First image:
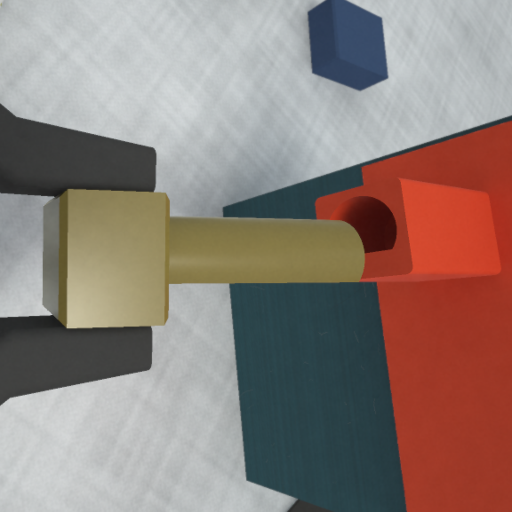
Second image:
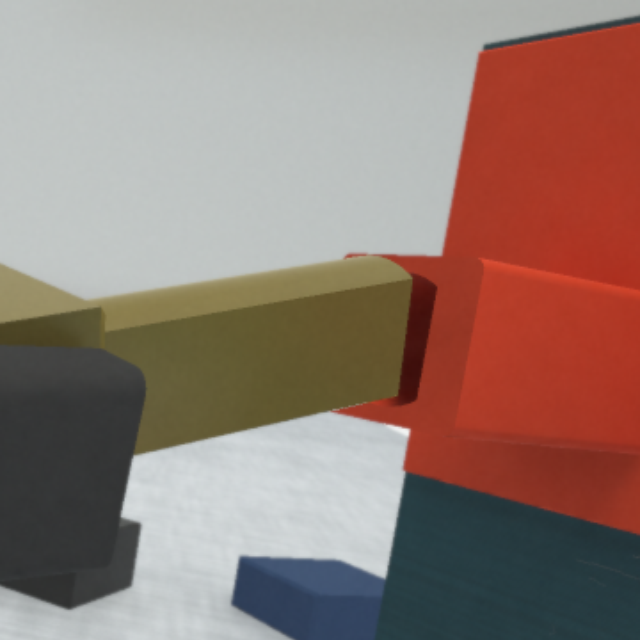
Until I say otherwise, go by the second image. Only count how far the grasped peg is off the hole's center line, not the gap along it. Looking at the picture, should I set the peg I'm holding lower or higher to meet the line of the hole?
lower
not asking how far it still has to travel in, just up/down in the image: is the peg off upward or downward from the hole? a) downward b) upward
b
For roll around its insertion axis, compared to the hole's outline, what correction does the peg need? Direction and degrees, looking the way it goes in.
Counterclockwise 9°
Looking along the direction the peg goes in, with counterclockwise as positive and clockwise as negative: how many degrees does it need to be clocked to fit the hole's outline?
9°
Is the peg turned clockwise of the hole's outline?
Yes.
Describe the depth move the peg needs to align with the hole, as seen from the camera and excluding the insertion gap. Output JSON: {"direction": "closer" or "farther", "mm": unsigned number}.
{"direction": "farther", "mm": 5}
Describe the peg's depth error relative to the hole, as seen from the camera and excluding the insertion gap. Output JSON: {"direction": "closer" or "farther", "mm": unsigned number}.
{"direction": "closer", "mm": 5}
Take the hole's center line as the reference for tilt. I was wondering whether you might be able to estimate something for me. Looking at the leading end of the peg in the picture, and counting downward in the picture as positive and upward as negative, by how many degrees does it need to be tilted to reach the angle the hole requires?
+15°
